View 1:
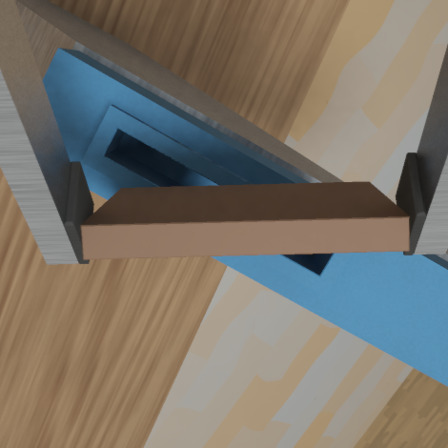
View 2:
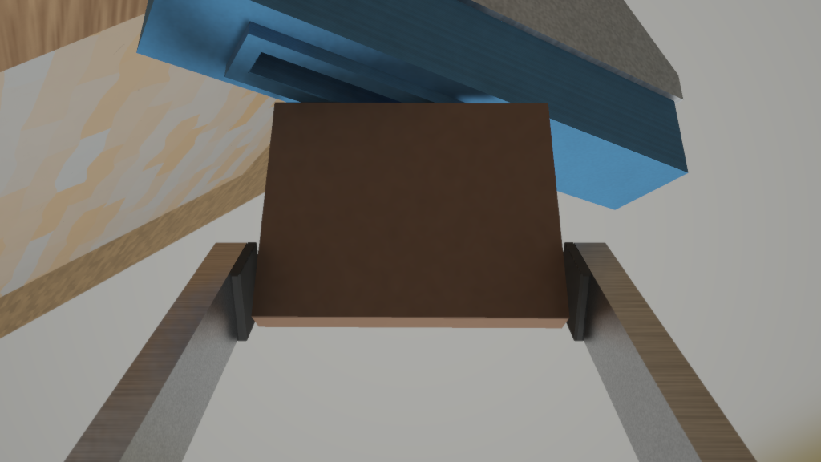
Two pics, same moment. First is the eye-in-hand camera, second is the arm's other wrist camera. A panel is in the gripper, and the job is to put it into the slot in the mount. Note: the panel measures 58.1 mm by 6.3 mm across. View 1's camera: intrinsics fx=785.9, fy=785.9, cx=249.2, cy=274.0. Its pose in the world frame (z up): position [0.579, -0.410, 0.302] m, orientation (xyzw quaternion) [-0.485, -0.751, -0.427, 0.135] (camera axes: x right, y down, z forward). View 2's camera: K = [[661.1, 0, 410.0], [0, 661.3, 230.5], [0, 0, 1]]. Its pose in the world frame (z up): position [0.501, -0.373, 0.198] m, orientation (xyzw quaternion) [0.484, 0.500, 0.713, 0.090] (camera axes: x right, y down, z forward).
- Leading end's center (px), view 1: x=245, y=197
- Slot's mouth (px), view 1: x=221, y=203
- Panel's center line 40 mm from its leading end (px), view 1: x=245, y=230
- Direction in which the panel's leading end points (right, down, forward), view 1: [-0.01, -0.25, 0.97]
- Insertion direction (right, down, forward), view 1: [-0.01, -0.25, 0.97]
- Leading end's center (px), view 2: x=411, y=110
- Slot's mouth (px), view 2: x=384, y=108
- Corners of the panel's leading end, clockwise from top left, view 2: x=274, y=101, x=548, y=102, x=542, y=119, x=279, y=118
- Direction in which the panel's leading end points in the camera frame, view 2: [0.00, -0.91, 0.42]
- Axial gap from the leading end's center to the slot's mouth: 1.7 mm
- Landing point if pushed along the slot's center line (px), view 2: x=411, y=104
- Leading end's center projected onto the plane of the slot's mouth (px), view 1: x=245, y=196
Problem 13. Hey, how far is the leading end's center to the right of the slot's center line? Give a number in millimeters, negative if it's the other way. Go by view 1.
5.8
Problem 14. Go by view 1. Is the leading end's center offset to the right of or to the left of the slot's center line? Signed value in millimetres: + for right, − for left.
5.8
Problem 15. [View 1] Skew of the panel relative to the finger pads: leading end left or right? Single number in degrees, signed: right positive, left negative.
0.3
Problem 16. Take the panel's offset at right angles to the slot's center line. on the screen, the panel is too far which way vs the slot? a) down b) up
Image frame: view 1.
b
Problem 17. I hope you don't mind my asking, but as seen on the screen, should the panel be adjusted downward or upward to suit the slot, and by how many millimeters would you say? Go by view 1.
Downward, 1.7 mm
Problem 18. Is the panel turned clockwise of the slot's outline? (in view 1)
No.
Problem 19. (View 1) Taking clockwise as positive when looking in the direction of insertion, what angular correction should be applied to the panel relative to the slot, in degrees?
31.0°
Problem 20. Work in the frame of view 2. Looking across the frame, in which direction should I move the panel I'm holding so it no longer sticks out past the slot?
To the left.
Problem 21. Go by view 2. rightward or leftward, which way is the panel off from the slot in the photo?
rightward
